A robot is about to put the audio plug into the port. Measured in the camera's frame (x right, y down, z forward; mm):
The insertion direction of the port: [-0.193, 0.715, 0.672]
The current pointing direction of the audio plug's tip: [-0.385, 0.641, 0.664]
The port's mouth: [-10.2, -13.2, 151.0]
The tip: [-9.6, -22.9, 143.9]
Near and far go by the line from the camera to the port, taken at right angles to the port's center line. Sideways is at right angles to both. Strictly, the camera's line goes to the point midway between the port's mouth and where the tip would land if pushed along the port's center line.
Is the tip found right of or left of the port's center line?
Left
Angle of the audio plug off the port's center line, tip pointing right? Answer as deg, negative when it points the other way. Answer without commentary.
-12
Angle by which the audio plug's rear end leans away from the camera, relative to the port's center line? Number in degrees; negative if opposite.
-2
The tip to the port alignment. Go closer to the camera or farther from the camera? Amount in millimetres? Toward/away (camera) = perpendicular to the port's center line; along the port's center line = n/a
1.4 mm closer
